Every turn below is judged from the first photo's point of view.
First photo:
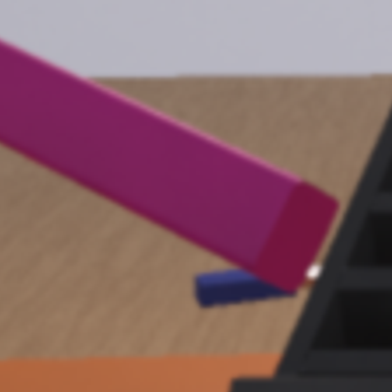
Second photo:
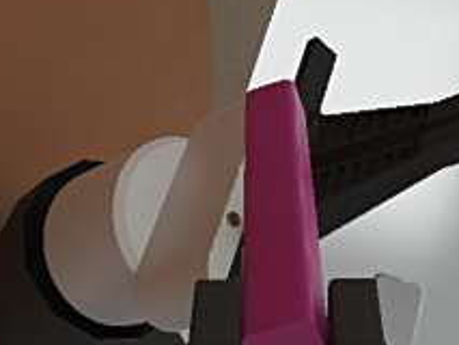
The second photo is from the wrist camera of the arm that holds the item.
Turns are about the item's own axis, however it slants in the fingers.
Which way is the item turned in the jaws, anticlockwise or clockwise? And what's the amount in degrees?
18° clockwise
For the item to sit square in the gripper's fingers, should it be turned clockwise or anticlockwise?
Anticlockwise
